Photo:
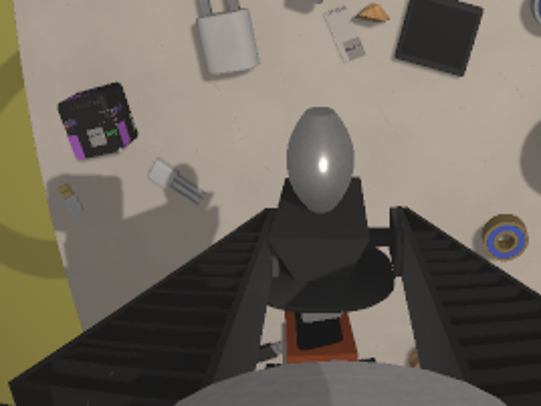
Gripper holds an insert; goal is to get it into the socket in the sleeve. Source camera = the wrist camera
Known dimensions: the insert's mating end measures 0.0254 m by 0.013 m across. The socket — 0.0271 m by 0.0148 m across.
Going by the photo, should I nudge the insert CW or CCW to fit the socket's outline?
Nudge it 6° CCW.
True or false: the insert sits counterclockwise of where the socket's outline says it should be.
False.
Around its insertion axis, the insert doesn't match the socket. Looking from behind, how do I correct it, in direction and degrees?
Counter-clockwise by 6°
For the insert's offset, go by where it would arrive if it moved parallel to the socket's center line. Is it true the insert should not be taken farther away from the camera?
Yes
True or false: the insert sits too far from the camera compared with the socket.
True
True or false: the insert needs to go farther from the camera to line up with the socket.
False
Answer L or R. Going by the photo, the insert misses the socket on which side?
R
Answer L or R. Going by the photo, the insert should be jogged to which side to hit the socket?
L
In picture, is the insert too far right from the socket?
Yes
